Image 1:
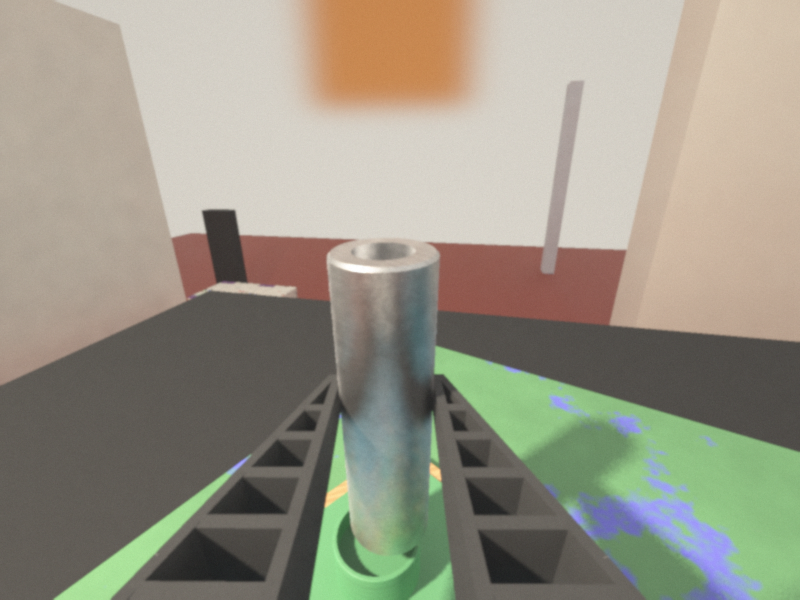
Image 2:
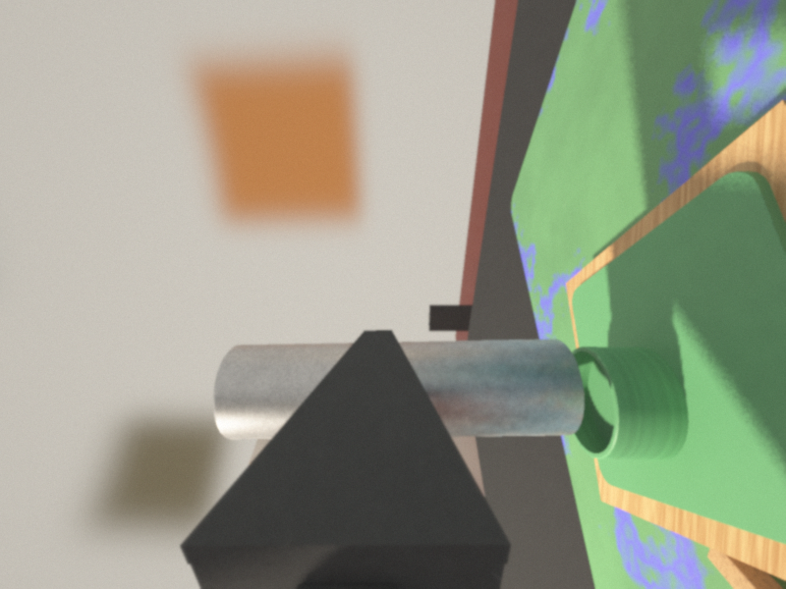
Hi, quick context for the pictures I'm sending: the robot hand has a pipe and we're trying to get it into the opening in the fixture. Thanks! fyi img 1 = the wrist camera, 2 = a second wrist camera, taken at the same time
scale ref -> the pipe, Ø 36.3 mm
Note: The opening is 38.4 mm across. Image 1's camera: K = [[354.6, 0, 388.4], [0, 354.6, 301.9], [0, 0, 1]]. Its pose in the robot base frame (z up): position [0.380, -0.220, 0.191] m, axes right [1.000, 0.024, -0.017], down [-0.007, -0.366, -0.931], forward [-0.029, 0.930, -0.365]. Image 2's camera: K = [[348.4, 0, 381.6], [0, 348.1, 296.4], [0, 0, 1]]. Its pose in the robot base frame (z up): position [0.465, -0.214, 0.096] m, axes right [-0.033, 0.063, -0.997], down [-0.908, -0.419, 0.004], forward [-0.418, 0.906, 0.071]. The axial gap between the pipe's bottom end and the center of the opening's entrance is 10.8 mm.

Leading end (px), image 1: [389, 515]
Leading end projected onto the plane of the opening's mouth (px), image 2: [587, 386]
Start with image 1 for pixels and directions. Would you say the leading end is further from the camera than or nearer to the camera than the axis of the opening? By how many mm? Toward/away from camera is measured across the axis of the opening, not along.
Further, 1 mm
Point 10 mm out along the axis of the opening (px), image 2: [559, 399]
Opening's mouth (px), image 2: [585, 400]
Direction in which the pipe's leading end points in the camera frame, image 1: [0.02, 0.91, 0.41]
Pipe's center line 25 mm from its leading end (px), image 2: [494, 386]
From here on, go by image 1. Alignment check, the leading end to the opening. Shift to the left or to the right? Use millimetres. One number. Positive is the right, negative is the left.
-6
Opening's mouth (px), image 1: [376, 533]
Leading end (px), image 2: [558, 385]
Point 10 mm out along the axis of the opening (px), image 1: [376, 518]
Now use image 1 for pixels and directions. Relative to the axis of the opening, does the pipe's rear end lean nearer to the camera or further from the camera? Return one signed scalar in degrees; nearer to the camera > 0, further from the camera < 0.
3
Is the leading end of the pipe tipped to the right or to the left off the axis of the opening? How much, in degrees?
0°
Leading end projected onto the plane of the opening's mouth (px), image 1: [389, 531]
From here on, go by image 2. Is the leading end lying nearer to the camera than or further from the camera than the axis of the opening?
Nearer
